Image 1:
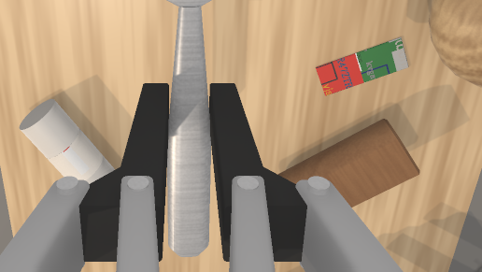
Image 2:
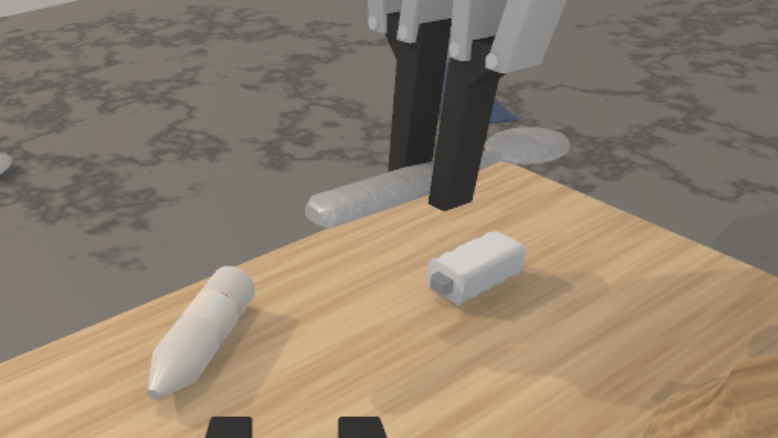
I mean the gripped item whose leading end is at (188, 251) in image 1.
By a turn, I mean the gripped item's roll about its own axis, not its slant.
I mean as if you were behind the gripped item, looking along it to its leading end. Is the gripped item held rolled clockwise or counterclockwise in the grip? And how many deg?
counterclockwise, 4.2°
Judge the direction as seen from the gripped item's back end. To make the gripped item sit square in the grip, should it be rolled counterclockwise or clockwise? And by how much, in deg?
clockwise, 4.2°
